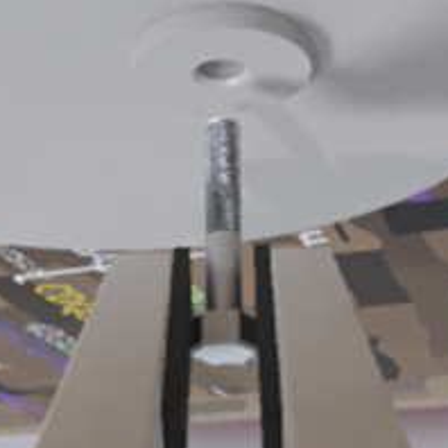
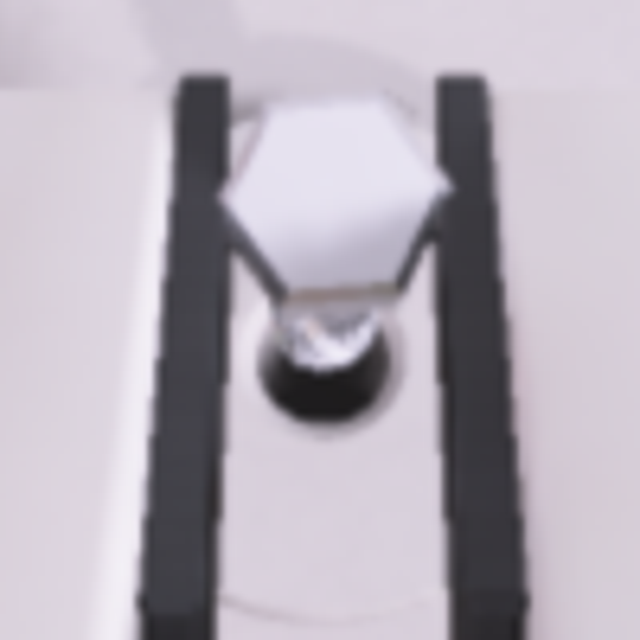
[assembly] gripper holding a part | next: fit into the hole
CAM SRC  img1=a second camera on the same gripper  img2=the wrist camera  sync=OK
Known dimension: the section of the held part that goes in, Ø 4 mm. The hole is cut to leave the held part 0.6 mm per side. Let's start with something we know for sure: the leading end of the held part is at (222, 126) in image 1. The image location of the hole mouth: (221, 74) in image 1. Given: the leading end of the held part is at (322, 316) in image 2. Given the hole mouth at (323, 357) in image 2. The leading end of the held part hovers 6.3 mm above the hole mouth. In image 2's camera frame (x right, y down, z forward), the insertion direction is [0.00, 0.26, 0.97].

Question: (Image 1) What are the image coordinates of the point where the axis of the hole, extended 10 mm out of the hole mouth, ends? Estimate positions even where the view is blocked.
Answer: (223, 156)
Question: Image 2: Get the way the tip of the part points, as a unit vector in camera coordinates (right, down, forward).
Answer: [-0.02, 0.17, 0.98]
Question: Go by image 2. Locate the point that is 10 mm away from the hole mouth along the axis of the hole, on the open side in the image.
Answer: (322, 297)
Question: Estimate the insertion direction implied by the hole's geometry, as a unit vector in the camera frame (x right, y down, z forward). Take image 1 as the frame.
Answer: [-0.02, -0.95, 0.31]
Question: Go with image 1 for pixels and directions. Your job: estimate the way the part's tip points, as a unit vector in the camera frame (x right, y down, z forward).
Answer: [-0.01, -0.92, 0.40]
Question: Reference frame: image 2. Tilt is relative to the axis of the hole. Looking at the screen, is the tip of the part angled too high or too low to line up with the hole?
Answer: Too high
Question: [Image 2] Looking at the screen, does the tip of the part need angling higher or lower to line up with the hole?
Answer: Lower
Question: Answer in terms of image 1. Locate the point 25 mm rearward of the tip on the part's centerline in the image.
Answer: (224, 341)
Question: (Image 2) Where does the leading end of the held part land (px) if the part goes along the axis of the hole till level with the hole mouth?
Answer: (322, 352)
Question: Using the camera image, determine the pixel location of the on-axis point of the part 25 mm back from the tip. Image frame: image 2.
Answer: (332, 204)
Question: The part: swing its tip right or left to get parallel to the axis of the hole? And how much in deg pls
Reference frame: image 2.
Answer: Right, 1 deg
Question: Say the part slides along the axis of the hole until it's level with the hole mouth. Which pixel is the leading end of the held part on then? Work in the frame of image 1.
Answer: (221, 74)
